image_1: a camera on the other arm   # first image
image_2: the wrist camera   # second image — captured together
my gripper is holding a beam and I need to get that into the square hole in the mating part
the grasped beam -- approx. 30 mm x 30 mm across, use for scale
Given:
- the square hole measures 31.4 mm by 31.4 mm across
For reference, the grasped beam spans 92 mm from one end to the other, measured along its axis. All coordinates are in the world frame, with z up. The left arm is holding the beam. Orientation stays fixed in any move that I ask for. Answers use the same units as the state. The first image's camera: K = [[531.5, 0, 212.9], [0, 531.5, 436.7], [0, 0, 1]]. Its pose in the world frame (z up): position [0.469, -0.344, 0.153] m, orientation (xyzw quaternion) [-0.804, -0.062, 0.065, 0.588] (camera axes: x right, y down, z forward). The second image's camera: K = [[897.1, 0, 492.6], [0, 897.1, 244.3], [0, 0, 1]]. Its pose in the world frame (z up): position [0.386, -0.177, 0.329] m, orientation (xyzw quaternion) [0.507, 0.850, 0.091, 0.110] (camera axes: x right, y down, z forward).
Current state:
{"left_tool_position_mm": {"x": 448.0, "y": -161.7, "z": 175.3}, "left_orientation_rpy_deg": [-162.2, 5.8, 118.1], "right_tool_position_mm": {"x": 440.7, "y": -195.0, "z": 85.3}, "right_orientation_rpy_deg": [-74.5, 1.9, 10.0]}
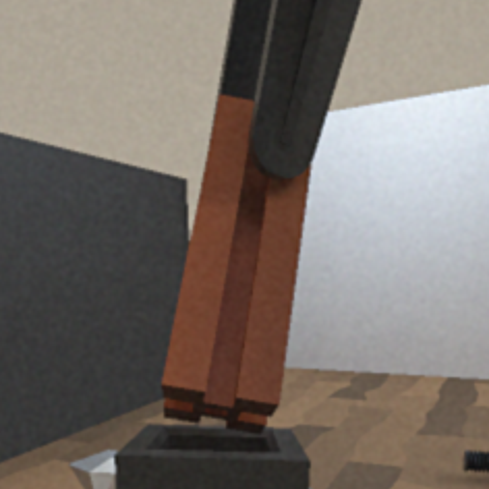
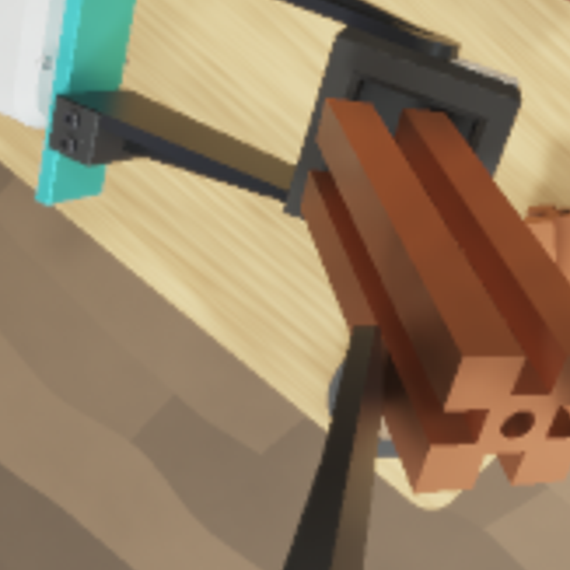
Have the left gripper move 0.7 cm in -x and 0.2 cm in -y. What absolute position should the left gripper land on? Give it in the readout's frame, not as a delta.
{"x": 441.0, "y": -163.7, "z": 175.3}

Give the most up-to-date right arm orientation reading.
[-74.5, 1.9, 10.0]
